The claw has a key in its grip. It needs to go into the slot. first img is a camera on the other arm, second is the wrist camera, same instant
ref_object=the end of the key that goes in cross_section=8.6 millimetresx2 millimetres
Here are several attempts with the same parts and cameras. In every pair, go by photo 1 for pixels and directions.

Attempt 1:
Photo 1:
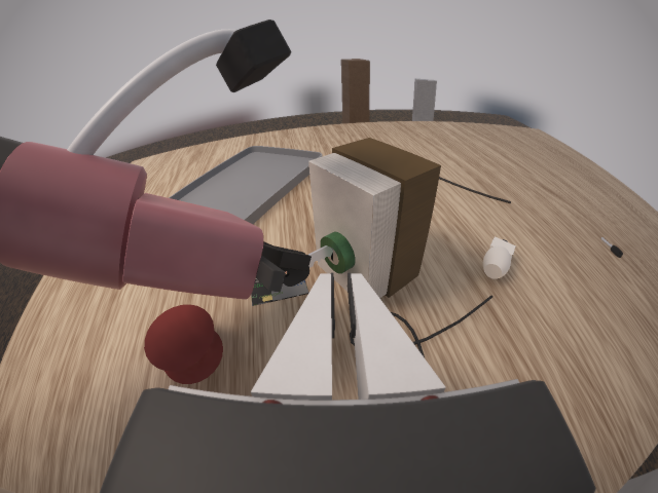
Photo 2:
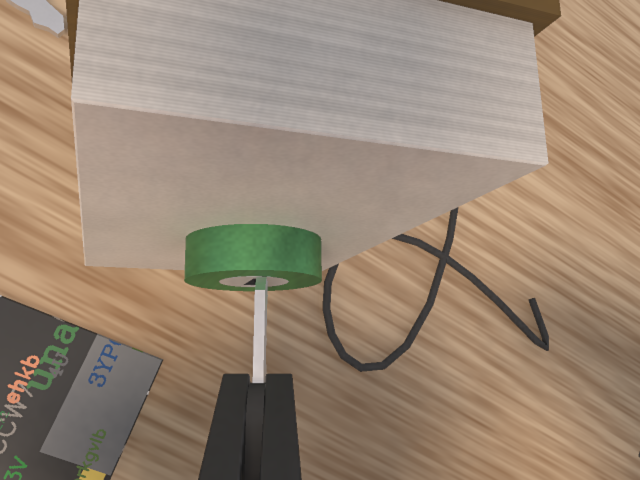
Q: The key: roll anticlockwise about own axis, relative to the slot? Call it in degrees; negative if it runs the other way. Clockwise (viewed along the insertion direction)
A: 19.2
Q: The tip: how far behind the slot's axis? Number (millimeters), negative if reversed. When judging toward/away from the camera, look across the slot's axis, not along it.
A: -4.4
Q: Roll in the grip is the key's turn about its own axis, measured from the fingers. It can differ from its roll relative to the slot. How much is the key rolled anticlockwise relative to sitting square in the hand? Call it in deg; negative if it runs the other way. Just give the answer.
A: 0.0
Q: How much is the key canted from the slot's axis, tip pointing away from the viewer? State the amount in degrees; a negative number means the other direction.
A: -0.7
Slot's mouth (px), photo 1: [332, 255]
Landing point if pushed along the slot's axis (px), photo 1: [331, 249]
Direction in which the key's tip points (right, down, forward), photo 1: [0.80, -0.41, 0.43]

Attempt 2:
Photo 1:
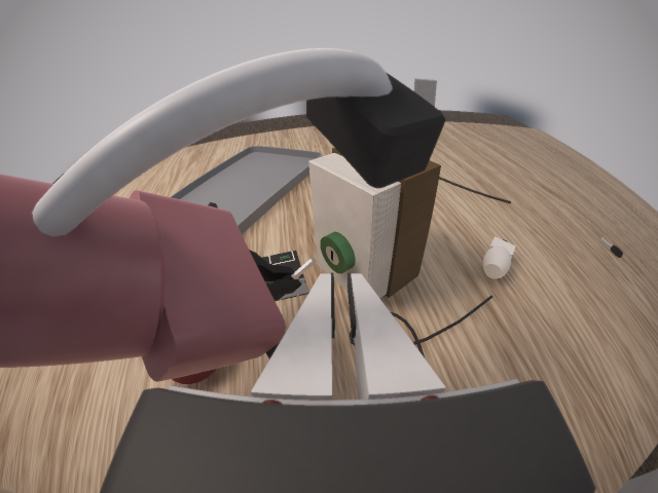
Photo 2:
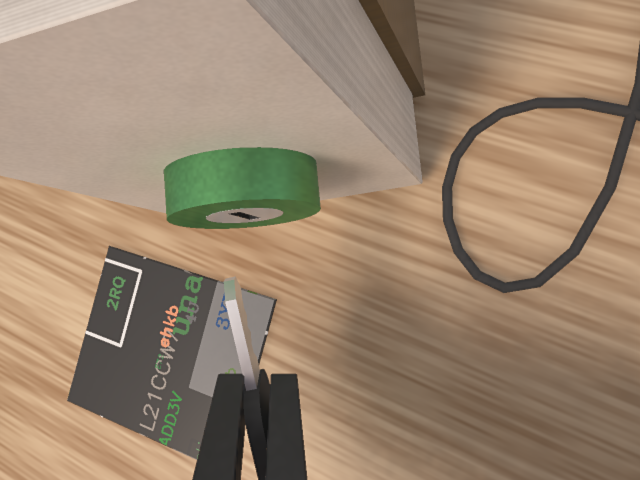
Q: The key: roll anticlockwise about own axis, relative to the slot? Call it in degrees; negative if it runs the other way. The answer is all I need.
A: -19.0
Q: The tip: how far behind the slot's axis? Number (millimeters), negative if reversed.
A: 1.9
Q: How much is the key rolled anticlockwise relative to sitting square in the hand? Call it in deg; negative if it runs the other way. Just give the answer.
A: -0.3
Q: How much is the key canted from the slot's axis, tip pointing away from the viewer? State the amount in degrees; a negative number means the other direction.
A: -13.7
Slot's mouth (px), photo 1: [332, 255]
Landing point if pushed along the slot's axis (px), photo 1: [328, 252]
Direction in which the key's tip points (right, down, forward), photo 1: [0.74, -0.64, 0.22]

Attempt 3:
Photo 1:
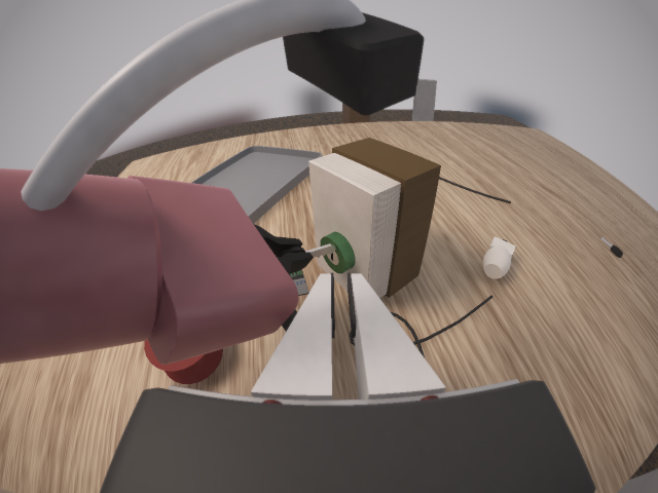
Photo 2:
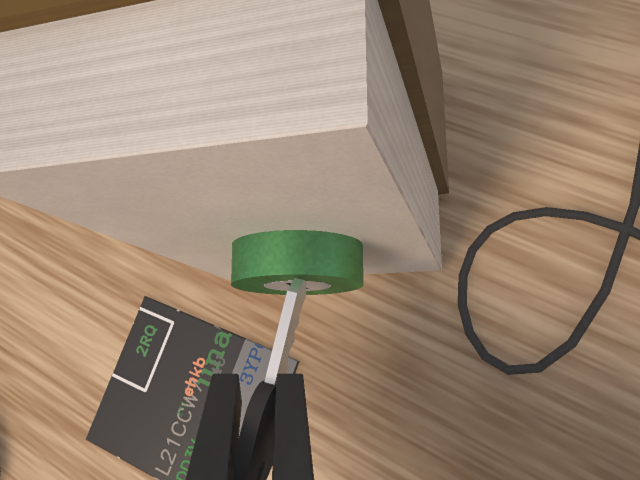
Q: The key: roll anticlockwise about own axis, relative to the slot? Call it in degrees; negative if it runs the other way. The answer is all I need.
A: -7.0
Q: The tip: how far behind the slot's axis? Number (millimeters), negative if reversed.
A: -10.2
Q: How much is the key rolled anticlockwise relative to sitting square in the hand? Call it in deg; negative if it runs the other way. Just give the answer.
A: 11.7
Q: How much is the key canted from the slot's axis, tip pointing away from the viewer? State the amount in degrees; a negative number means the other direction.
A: -9.7
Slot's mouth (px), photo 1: [332, 255]
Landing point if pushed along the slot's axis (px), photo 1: [335, 247]
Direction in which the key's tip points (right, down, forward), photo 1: [0.92, -0.28, 0.28]

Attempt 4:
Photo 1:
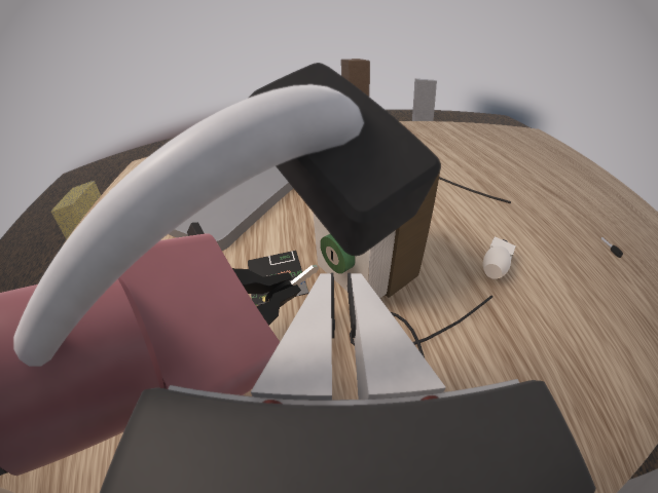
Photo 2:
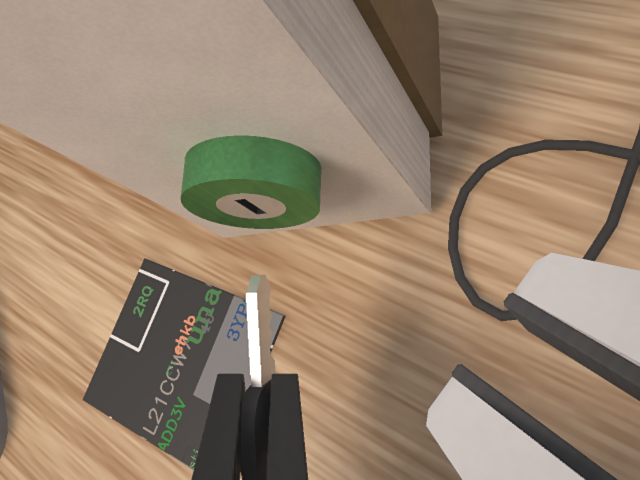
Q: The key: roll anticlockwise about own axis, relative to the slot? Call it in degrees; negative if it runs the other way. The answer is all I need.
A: -10.6
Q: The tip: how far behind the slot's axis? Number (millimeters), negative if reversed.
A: -4.5
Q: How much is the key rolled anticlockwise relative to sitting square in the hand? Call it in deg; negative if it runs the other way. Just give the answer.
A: 15.6
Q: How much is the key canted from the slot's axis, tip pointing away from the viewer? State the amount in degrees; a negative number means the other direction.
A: -15.9
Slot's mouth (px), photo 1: [332, 255]
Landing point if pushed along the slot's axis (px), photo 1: [335, 256]
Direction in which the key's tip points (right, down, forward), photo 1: [0.77, -0.61, 0.18]

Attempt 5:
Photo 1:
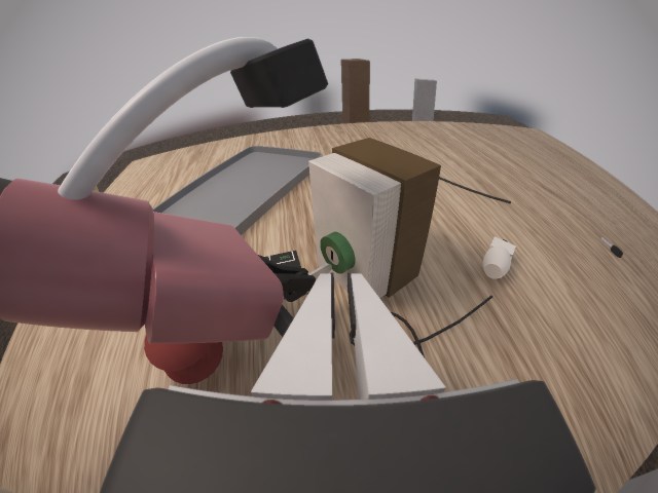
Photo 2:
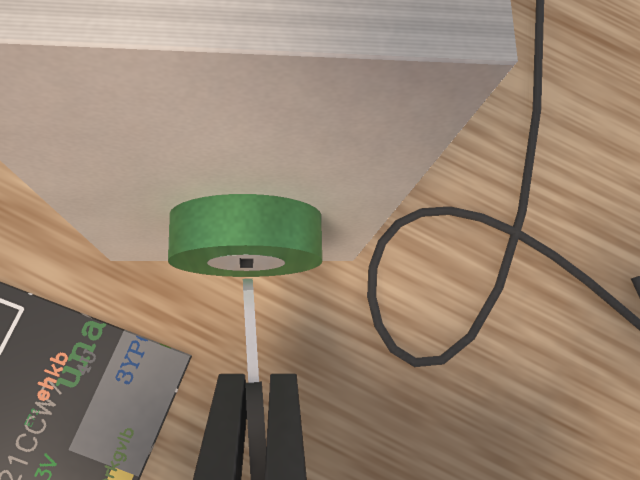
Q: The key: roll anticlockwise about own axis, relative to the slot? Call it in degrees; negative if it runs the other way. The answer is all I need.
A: 0.5
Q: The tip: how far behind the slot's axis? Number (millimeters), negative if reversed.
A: 6.9
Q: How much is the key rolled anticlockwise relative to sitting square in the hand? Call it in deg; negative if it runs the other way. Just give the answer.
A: -4.5
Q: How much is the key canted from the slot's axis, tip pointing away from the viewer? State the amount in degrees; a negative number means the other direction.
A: 4.0
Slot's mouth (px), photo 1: [332, 255]
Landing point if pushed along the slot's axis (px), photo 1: [332, 265]
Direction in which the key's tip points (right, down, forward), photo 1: [0.75, -0.42, 0.50]

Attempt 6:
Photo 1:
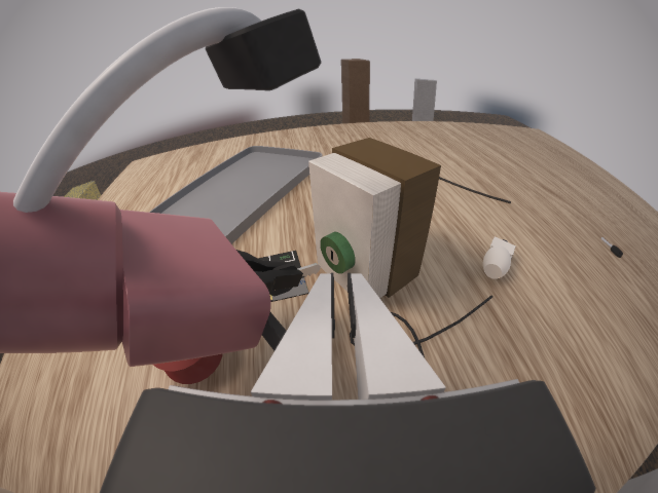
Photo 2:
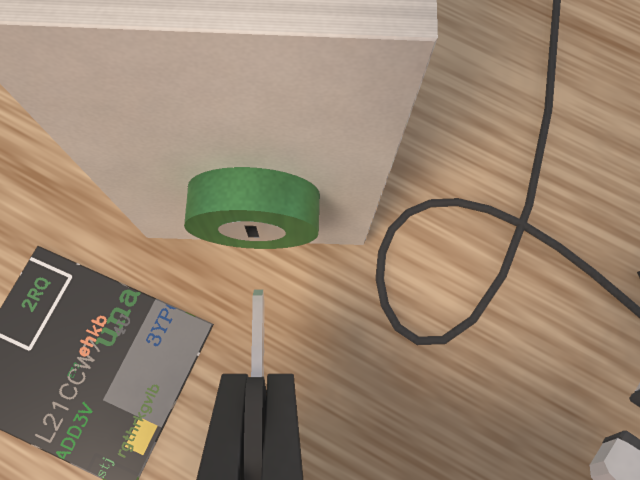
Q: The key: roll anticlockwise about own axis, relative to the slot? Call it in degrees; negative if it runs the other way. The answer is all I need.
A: -0.4
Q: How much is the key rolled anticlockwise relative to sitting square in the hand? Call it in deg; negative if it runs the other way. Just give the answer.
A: 0.0
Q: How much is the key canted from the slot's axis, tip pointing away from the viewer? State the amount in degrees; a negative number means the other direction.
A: 15.6
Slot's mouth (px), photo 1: [332, 255]
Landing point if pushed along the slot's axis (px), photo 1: [334, 259]
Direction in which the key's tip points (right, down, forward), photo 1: [0.73, -0.21, 0.65]
